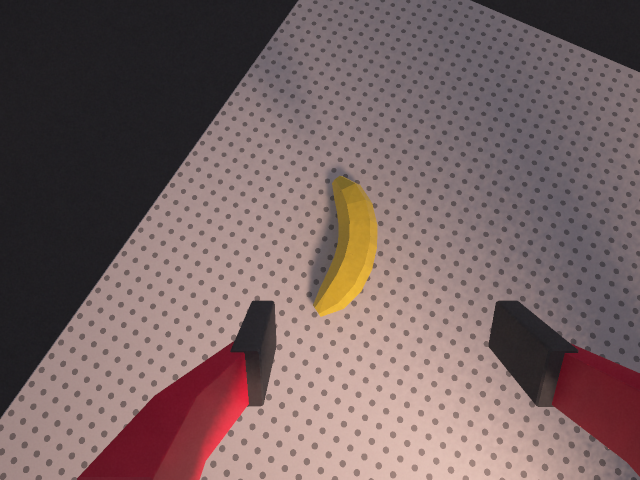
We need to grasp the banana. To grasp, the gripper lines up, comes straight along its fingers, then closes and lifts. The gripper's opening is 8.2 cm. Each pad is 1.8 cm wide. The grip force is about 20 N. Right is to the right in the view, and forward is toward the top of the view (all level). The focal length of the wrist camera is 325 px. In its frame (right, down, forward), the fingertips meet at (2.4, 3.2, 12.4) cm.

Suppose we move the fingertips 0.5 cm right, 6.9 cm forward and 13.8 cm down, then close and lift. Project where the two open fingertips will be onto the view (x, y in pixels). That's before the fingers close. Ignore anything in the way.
(307, 234) and (404, 234)

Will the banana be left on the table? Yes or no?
No

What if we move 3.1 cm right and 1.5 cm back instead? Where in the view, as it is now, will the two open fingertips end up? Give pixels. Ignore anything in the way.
(357, 366) and (579, 366)

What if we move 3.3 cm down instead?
(285, 322) and (456, 322)

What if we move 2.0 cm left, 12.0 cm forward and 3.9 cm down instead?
(256, 109) and (397, 108)

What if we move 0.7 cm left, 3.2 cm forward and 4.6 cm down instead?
(275, 261) and (427, 261)

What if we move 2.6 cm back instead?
(273, 398) and (499, 399)

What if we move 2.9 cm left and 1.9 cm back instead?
(196, 376) and (418, 376)

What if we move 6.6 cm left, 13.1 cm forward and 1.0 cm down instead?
(155, 53) and (318, 53)
